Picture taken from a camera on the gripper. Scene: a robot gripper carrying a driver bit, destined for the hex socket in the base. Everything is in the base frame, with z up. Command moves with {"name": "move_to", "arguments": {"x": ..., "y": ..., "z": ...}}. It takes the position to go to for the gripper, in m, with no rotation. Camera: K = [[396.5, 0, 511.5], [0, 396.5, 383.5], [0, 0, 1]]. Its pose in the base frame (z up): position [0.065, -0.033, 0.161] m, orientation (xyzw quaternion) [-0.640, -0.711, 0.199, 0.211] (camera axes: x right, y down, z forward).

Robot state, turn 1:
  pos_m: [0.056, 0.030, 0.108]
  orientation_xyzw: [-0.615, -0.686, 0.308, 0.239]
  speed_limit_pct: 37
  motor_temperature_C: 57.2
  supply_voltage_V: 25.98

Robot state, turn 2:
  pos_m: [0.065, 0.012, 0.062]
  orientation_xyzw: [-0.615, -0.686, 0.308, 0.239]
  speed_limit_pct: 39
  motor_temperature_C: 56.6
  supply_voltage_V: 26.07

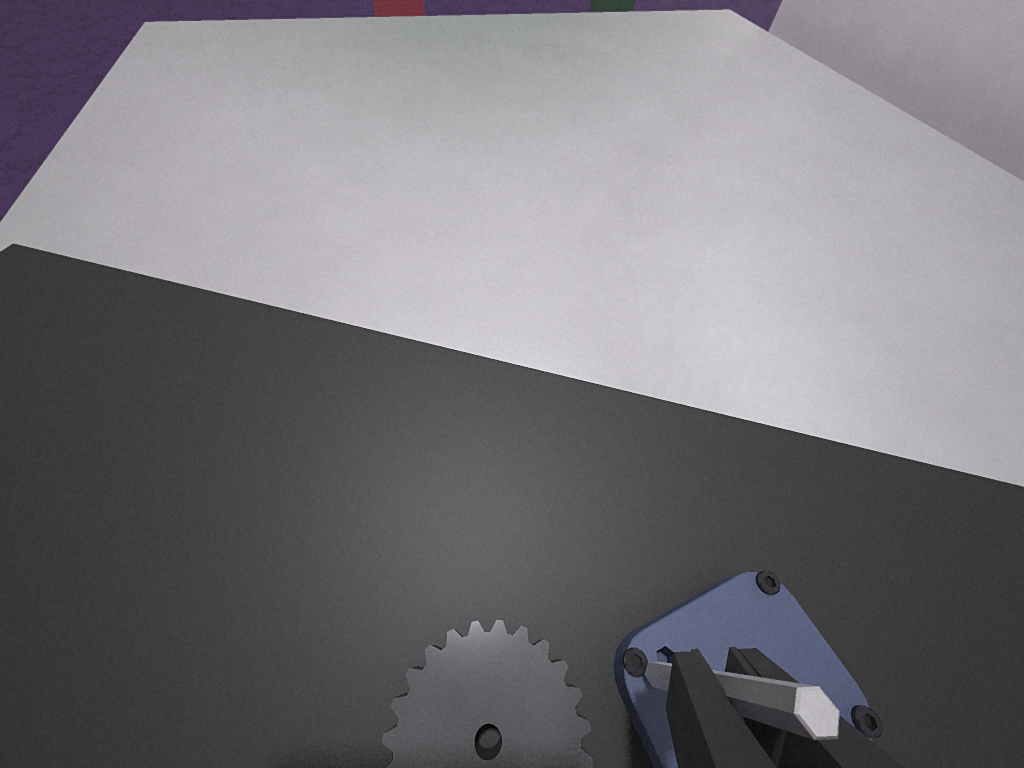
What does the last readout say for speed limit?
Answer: 39%

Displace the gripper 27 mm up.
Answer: {"name": "move_to", "arguments": {"x": 0.065, "y": 0.012, "z": 0.089}}

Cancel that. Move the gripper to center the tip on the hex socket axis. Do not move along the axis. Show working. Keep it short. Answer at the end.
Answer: Now at [0.065, 0.012, 0.062]
Move by [-0.004, 0.005, 0.000]
x: 0.065 - 0.004 = 0.061
y: 0.012 + 0.005 = 0.017
z: 0.062 + 0.000 = 0.062
Answer: {"name": "move_to", "arguments": {"x": 0.061, "y": 0.017, "z": 0.062}}
